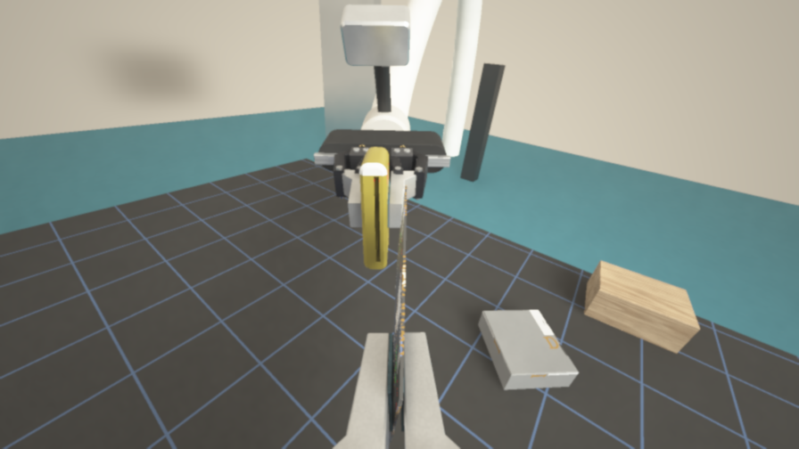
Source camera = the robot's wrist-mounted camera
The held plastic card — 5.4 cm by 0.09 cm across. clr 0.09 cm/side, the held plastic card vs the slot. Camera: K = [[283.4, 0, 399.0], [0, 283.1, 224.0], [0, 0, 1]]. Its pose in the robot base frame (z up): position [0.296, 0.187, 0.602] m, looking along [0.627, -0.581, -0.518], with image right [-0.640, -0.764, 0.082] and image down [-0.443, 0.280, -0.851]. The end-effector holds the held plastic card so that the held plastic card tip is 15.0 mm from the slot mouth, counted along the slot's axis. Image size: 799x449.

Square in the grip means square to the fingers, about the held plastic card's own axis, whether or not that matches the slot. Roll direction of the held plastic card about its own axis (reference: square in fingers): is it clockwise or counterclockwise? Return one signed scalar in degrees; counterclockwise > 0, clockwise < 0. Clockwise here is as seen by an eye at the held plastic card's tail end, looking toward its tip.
-5
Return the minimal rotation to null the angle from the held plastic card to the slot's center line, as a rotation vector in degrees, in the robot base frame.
[9, 11, 1]
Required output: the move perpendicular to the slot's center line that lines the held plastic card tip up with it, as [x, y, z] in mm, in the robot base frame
[8.3, 10.3, -6.6]
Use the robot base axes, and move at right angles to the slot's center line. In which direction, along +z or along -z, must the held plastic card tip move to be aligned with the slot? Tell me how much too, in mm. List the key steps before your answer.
Move right ≈ -13.3 mm, along [-0.64, -0.76, 0.01]
Move to the far side ≈ 6.5 mm, along [-0.04, 0.02, -1.00]
z: -13.3 × 0.01 + 6.5 × -1.0 = -6.6 mm
=> -z, 6.6 mm
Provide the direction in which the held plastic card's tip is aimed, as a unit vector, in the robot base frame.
[0.74, -0.64, 0.21]
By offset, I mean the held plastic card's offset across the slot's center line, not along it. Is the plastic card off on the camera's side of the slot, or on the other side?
the camera's side
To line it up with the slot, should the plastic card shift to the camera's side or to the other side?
the other side
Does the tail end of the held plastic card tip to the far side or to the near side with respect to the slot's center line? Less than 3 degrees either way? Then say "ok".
far side
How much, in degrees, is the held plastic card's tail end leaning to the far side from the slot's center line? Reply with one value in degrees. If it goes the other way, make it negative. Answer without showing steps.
15
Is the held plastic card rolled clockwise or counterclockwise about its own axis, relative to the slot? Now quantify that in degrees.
clockwise, 3 degrees
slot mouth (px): (377, 223)
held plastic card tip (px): (401, 227)
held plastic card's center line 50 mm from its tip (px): (398, 315)
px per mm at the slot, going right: 1.7
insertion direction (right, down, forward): [0.00, -0.48, 0.88]
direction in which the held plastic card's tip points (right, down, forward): [0.03, -0.69, 0.72]
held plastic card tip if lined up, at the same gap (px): (375, 236)
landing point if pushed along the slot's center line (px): (401, 214)
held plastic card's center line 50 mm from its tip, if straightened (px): (402, 294)
